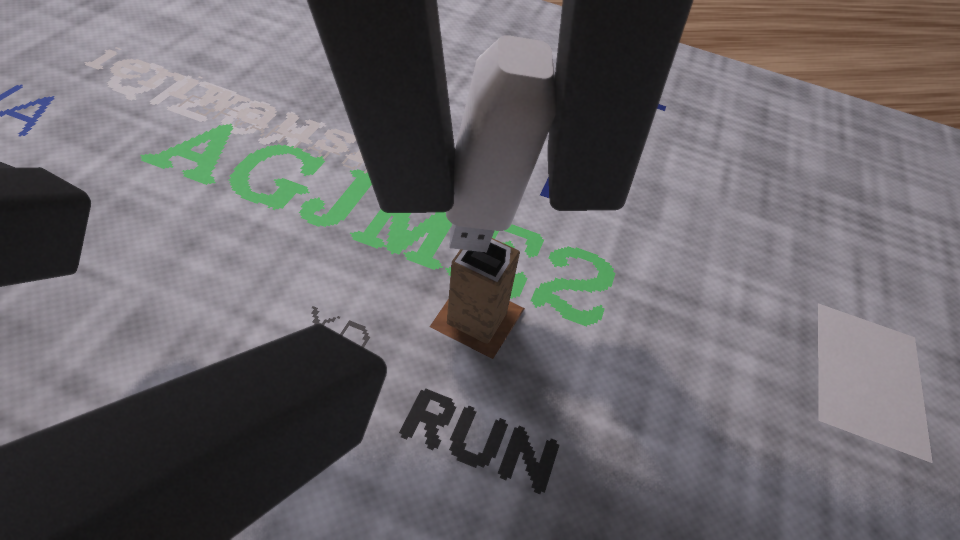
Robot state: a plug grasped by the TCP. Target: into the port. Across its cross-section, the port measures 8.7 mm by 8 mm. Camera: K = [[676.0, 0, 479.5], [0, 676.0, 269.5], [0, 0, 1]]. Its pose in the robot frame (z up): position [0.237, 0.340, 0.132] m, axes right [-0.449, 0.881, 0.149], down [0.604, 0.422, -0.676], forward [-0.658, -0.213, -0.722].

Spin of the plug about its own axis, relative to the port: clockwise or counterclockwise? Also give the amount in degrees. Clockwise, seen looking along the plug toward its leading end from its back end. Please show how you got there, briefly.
Across its leading end, its midline runs from (449, 234) to (486, 238)
Matched to the port, that would run from (452, 227) to (484, 245)
So it's rolled about 28° counterclockwise
=> counterclockwise, 28°

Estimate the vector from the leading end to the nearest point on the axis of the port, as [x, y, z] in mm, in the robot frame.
[-0.9, 4.4, 0.1]

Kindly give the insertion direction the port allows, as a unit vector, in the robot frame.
[-0.15, 0.00, -0.99]

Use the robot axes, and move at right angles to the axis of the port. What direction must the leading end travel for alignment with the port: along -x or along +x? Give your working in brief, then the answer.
Move right ≈ 4.4 mm, along [-0.37, 0.93, 0.05]
Move farther from the camera ≈ -0.8 mm, along [-0.92, -0.38, 0.13]
x: 4.4 × -0.37 + -0.8 × -0.92 = -0.9 mm
=> -x

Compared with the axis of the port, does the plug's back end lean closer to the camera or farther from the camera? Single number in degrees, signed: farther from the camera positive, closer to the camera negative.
-3

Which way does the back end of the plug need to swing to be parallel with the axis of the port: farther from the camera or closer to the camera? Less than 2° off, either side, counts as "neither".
farther

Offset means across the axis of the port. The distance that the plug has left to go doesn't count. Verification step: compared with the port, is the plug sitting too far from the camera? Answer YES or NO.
YES

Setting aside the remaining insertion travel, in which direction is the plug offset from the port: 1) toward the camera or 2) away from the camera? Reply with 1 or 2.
2

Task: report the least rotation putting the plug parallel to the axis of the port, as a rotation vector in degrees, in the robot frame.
[7, -1, -1]

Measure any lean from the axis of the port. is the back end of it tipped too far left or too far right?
right

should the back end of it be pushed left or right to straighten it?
left
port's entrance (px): (486, 256)
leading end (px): (468, 236)
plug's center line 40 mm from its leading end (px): (510, 103)
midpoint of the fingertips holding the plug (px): (501, 177)
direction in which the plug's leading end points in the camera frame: [-0.19, 0.51, 0.84]

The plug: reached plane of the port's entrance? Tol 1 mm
no
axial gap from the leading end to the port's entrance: 5.0 mm
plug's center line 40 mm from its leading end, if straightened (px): (484, 88)
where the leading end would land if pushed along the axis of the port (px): (466, 250)
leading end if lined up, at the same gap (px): (488, 242)
